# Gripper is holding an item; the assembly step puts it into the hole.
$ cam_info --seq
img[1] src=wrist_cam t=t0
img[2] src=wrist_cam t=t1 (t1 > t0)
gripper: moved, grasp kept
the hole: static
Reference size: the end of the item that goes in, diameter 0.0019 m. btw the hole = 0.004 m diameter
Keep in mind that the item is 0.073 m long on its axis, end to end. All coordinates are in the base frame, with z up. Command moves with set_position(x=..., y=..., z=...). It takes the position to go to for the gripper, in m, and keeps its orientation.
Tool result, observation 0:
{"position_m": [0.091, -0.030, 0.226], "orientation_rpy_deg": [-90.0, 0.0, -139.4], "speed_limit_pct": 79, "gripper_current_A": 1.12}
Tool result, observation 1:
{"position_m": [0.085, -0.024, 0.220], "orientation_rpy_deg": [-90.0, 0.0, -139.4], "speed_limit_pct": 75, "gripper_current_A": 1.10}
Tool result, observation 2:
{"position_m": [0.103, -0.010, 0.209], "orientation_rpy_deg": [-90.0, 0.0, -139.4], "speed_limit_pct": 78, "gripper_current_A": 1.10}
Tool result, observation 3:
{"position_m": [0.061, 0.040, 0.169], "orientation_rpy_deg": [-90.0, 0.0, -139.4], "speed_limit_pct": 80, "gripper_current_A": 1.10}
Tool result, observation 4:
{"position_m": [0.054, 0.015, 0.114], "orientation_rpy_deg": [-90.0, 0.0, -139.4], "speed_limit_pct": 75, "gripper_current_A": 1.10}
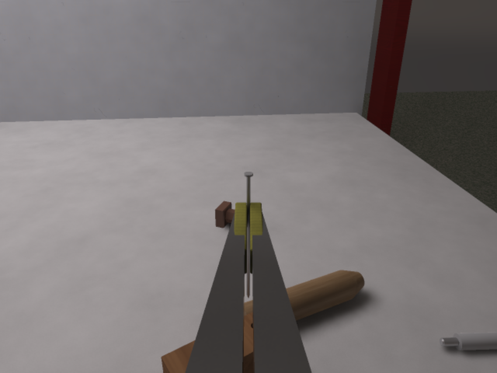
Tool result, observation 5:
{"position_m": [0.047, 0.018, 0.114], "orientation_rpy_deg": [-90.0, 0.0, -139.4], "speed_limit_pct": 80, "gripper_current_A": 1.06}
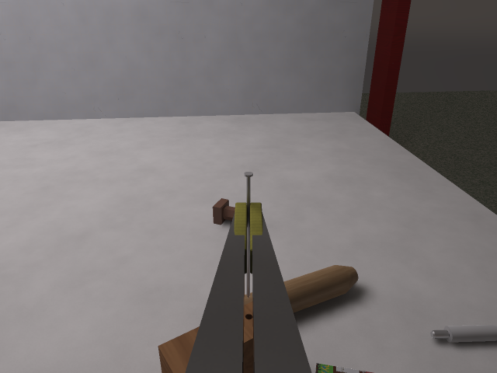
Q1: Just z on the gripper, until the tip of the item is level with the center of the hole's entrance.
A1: set_position(x=0.047, y=0.018, z=0.101)

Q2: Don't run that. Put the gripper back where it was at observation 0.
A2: set_position(x=0.091, y=-0.030, z=0.226)

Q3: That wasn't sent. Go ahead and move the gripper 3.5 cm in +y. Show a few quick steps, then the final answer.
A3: Now at [0.047, 0.018, 0.114]
Move by [0.000, 0.035, 0.000]
x: 0.047 + 0.000 = 0.047
y: 0.018 + 0.035 = 0.053
z: 0.114 + 0.000 = 0.114
Answer: set_position(x=0.047, y=0.053, z=0.114)
